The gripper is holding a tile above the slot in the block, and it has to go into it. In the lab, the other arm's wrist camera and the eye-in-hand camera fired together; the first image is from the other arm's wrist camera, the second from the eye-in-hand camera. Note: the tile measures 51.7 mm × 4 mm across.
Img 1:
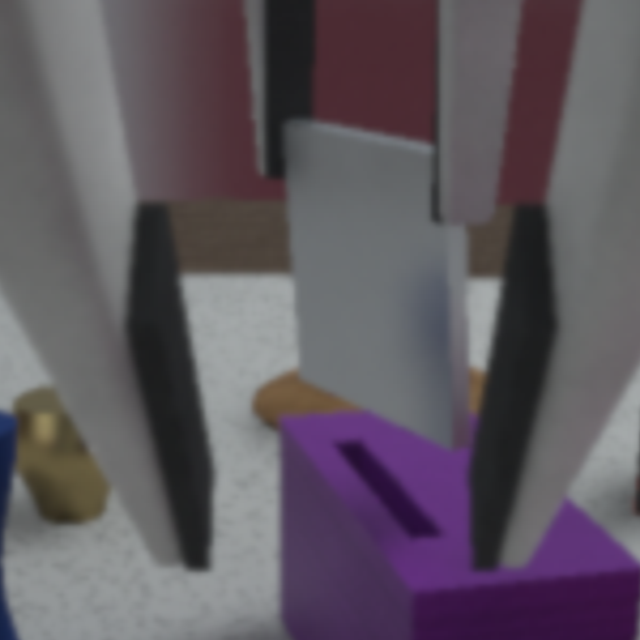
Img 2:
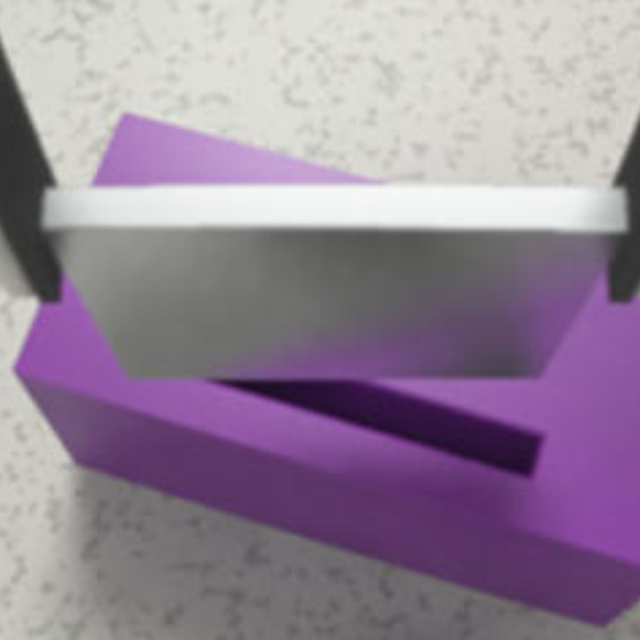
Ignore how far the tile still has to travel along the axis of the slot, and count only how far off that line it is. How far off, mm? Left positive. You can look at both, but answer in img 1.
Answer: 1 mm

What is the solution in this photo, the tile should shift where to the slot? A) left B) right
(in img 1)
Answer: B

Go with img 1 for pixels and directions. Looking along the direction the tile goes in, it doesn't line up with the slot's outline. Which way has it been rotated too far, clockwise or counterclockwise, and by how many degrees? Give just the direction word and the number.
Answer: counterclockwise 17.8

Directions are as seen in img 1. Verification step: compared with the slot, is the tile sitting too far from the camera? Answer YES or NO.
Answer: YES

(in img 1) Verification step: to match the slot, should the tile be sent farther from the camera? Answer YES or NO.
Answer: NO

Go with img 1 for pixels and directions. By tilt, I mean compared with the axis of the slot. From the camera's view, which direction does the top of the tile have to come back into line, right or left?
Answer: Right

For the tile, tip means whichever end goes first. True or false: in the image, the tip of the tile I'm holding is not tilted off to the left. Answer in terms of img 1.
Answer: True

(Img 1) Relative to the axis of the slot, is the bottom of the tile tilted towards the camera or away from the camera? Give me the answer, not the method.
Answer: away
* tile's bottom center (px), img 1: (379, 410)
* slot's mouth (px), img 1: (383, 484)
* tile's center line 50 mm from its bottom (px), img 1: (367, 156)
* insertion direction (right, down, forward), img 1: [-0.01, 0.89, 0.45]
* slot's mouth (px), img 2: (347, 399)
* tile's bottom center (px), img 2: (333, 364)
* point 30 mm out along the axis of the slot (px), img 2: (349, 317)
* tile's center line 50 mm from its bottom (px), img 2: (334, 222)
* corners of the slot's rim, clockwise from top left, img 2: (168, 322), (544, 435), (532, 477), (153, 362)
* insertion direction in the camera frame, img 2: [0.00, 0.33, 0.94]
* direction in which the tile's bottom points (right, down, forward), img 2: [0.00, 0.25, 0.97]
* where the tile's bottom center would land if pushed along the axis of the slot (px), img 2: (334, 400)
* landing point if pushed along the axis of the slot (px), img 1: (377, 481)
